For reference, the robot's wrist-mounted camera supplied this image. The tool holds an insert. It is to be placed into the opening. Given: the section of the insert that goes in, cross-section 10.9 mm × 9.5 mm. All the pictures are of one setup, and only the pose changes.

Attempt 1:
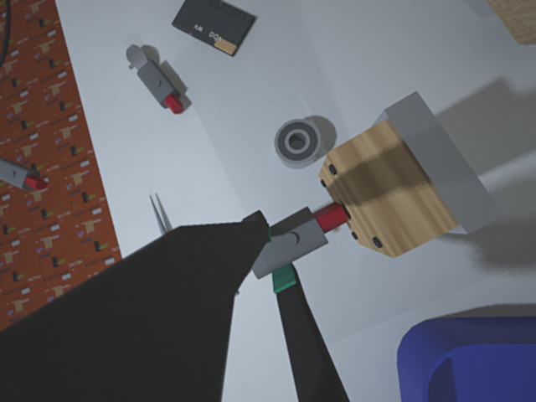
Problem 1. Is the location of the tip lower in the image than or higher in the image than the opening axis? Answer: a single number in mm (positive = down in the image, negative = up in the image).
0
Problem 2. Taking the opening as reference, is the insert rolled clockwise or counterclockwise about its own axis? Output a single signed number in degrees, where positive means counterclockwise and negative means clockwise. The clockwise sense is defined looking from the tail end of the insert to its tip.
0
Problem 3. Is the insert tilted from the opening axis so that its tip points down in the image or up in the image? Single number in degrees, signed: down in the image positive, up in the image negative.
0
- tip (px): (341, 211)
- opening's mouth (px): (344, 209)
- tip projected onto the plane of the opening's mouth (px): (344, 209)

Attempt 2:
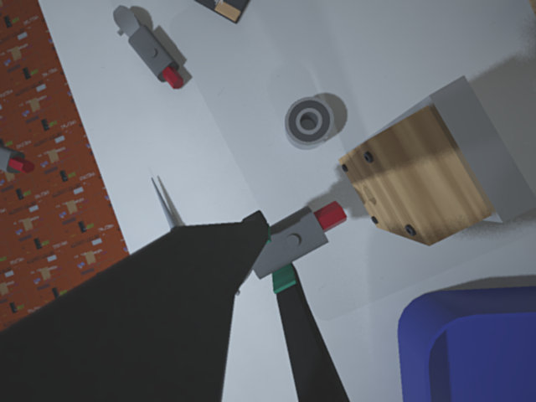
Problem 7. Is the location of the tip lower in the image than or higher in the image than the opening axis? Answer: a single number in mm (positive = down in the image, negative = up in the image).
0
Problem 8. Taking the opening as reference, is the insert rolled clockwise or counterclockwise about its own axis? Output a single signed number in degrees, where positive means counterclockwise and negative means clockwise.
-4
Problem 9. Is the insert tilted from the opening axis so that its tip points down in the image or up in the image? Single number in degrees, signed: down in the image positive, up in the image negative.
-1
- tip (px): (341, 210)
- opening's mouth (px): (368, 195)
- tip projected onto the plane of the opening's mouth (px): (368, 195)

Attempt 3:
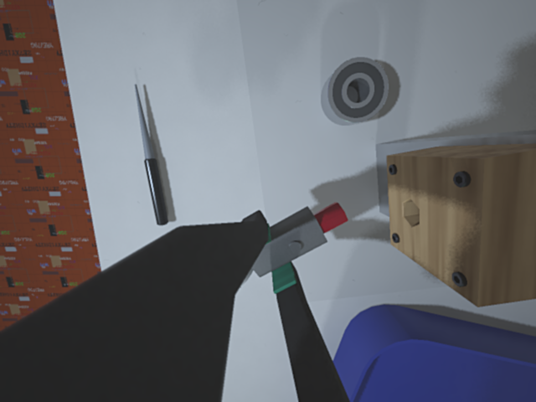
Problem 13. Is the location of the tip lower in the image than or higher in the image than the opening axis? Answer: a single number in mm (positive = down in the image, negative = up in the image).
-6
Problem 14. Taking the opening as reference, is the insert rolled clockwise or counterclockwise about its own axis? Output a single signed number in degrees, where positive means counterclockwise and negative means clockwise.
-17
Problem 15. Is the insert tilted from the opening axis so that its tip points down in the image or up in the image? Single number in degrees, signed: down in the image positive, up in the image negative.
-19
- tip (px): (341, 210)
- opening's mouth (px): (410, 213)
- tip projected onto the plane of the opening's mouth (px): (386, 203)

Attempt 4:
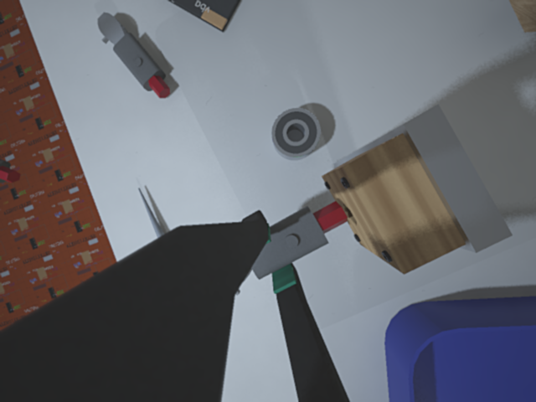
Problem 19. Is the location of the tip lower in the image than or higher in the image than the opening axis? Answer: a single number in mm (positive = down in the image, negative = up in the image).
-3
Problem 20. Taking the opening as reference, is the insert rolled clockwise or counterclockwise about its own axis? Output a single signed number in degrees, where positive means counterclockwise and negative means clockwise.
-1
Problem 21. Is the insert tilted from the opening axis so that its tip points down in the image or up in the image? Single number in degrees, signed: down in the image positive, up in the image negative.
0
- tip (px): (341, 210)
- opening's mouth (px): (350, 214)
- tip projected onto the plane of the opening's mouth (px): (346, 208)

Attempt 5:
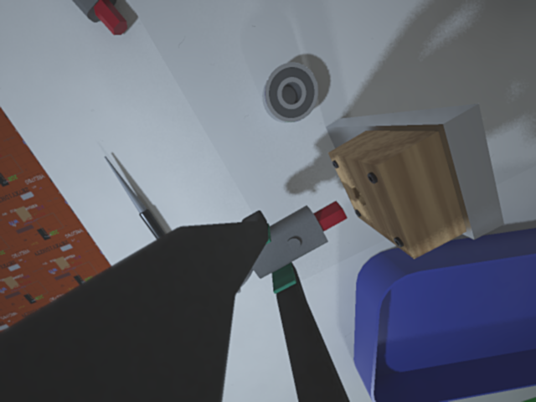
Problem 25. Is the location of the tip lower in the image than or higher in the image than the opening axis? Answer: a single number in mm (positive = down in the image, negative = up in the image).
2
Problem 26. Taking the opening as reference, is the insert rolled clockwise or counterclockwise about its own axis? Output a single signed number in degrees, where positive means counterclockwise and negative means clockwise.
2
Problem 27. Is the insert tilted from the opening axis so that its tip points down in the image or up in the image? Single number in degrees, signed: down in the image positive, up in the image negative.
0
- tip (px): (341, 210)
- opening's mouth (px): (358, 196)
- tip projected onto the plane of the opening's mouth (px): (361, 198)

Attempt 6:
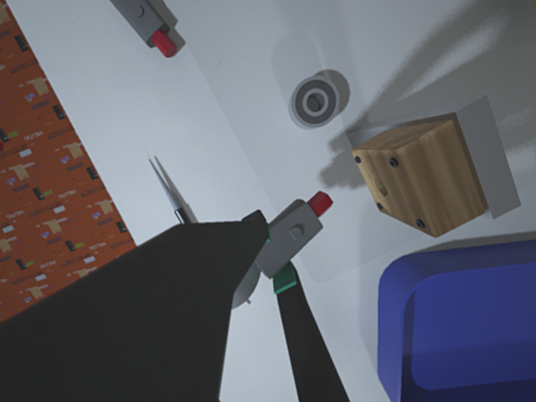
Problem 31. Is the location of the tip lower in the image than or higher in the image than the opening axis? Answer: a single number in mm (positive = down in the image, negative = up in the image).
-8
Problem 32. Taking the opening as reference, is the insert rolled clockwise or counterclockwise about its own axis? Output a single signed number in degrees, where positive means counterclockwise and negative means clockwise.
2
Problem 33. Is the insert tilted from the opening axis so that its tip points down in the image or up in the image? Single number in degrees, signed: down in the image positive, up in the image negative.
-13
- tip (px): (325, 198)
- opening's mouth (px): (380, 187)
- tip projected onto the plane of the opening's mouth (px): (372, 171)
